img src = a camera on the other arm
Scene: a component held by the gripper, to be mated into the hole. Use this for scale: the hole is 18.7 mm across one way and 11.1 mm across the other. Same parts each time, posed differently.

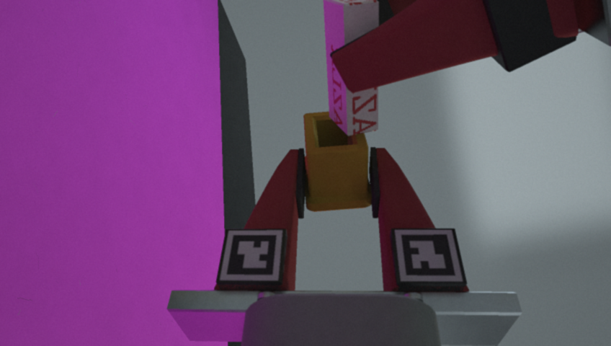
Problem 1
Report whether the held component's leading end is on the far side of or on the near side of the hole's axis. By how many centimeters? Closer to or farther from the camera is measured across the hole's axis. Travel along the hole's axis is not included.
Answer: far side, 0.1 cm
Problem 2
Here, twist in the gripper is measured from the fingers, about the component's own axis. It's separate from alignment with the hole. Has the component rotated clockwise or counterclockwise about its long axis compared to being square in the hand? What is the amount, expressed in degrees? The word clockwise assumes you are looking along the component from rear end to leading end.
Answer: counterclockwise, 14°
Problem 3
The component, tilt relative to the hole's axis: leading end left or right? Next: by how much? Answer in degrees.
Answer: right, 1°
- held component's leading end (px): [352, 124]
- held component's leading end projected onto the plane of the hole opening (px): [352, 127]
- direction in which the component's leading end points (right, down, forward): [0.07, 0.88, 0.47]
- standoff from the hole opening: 0.1 cm

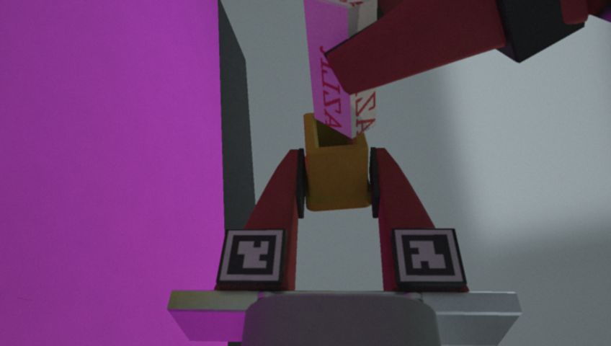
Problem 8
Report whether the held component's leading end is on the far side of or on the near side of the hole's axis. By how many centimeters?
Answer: near side, 0.5 cm
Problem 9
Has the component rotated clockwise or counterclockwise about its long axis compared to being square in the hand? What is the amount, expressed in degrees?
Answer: counterclockwise, 28°
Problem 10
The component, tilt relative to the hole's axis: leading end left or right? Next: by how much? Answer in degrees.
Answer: right, 1°
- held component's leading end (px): [344, 122]
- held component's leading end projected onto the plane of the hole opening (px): [344, 136]
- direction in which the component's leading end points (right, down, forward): [0.09, 0.79, 0.60]
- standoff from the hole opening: 0.5 cm

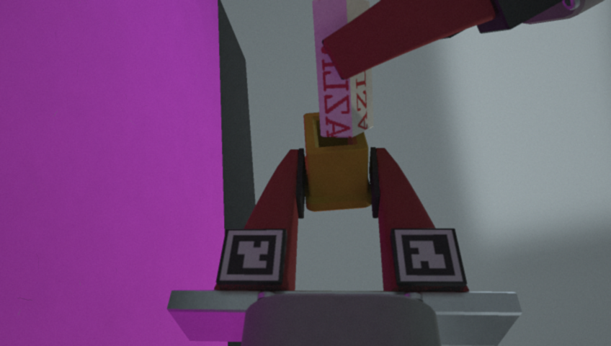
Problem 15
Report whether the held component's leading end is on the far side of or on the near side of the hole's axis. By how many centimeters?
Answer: near side, 0.8 cm
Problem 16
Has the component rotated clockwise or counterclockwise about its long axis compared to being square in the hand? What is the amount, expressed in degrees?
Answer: clockwise, 29°
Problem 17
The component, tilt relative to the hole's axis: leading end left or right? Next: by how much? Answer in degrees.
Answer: right, 1°
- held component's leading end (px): [348, 132]
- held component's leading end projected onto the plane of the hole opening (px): [348, 141]
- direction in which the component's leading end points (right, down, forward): [0.07, 0.96, 0.25]
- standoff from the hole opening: 0.4 cm

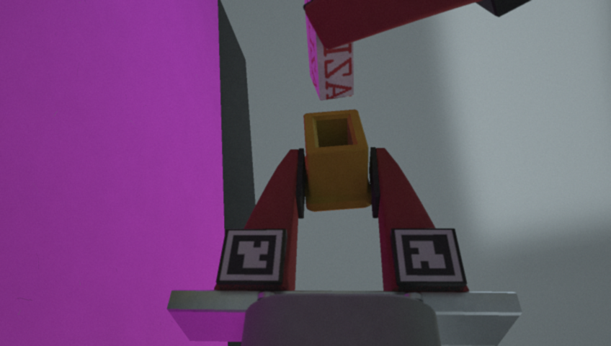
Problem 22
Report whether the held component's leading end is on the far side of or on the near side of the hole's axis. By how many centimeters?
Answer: 0.0 cm
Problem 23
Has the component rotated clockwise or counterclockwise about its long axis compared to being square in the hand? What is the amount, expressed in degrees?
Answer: counterclockwise, 6°
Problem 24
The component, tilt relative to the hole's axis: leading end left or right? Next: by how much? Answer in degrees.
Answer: 0°
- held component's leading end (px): [330, 86]
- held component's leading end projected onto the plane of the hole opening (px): [332, 129]
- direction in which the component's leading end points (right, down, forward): [0.08, 0.80, 0.60]
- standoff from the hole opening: 1.6 cm

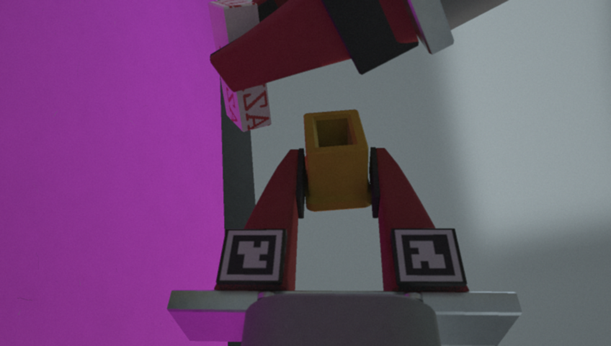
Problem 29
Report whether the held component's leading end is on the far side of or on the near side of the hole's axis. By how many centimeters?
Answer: far side, 1.0 cm
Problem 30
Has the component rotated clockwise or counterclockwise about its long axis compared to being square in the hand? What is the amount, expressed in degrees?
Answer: counterclockwise, 24°
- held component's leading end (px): [248, 120]
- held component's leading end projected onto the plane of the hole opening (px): [249, 124]
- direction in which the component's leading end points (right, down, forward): [0.07, 0.88, 0.48]
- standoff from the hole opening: 0.1 cm

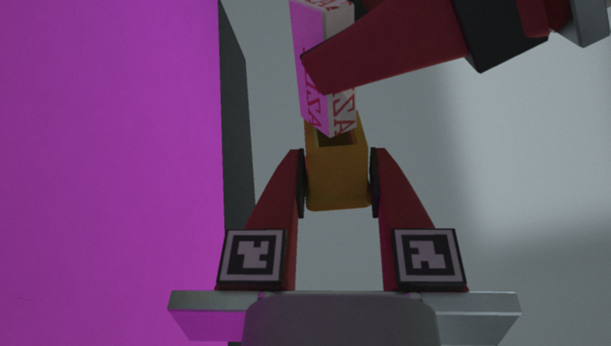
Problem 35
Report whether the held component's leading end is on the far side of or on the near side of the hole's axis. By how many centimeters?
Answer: 0.0 cm
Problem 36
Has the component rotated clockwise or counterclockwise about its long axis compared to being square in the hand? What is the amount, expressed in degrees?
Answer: counterclockwise, 29°
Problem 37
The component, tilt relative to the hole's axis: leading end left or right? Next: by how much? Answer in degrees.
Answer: right, 1°
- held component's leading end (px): [327, 122]
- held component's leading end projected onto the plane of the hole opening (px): [328, 130]
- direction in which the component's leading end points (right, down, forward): [0.09, 0.81, 0.58]
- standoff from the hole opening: 0.3 cm

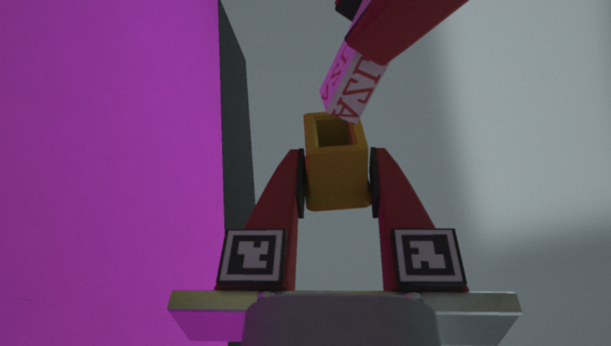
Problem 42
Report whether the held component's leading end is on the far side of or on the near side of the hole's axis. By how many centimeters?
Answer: near side, 0.4 cm
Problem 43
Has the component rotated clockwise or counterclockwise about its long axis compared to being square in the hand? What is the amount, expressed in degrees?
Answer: clockwise, 3°
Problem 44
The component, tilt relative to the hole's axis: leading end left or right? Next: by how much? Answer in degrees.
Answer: left, 28°
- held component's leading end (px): [336, 108]
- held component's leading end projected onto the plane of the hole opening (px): [337, 135]
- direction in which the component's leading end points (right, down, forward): [-0.41, 0.80, 0.43]
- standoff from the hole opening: 1.0 cm
